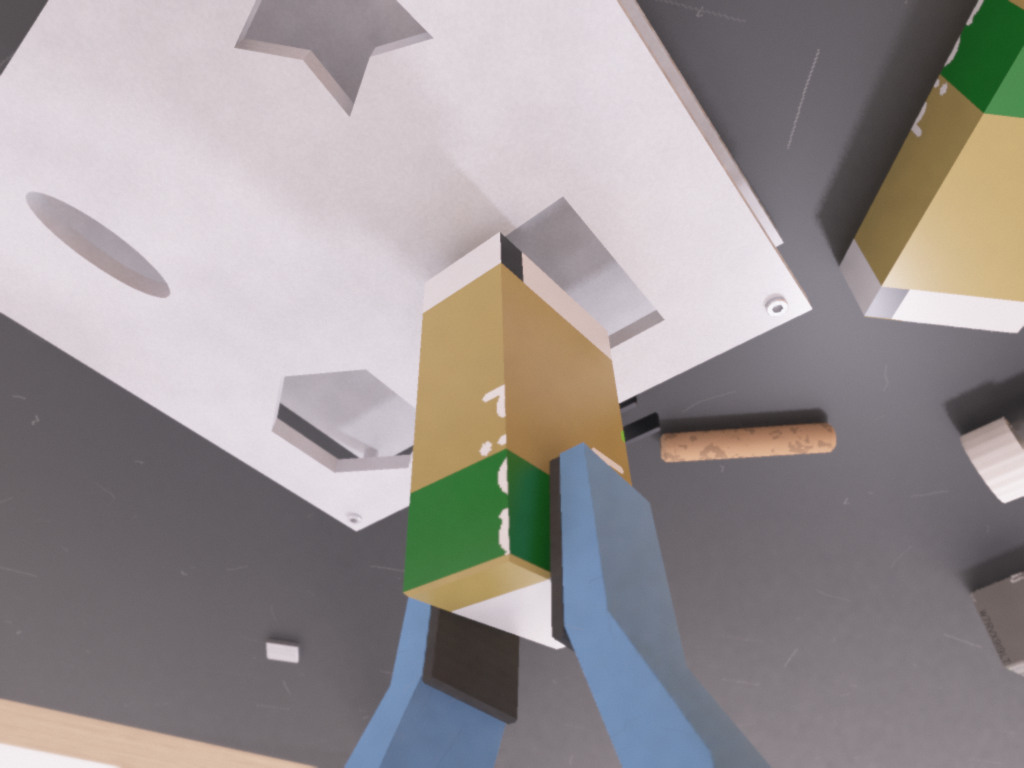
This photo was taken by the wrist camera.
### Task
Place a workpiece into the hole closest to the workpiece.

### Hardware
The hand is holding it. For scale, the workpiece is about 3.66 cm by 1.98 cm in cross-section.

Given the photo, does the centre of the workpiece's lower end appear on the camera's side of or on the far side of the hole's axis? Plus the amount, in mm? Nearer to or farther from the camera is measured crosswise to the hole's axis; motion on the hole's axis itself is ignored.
Far side, 3 mm
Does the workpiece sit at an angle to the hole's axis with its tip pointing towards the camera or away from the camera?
Towards
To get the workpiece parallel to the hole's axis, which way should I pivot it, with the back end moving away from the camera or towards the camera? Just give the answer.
Towards
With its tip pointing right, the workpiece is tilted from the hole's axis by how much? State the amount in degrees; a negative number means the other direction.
-4.6
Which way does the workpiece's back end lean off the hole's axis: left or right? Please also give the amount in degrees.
Right, 4.6°
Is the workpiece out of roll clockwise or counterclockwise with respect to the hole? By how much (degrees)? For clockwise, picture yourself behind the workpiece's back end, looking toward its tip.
0.0°
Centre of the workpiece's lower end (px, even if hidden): (520, 305)
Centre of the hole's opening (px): (576, 287)
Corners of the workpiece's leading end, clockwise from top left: (429, 280), (499, 233), (602, 328), (537, 363)
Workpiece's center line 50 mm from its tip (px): (531, 523)
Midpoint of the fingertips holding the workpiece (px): (534, 511)
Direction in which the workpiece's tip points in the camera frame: [-0.03, -0.79, 0.61]
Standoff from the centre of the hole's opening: 3 mm
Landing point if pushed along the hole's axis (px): (521, 296)
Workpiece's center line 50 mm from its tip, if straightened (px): (506, 500)
